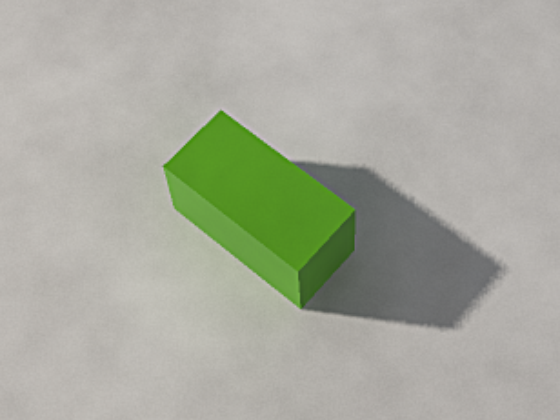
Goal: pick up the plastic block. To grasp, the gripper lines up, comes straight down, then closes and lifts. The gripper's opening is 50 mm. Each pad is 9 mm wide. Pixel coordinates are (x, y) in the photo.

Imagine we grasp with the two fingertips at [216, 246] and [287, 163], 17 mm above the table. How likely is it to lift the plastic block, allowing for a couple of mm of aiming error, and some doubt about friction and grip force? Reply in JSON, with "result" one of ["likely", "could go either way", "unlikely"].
{"result": "likely"}
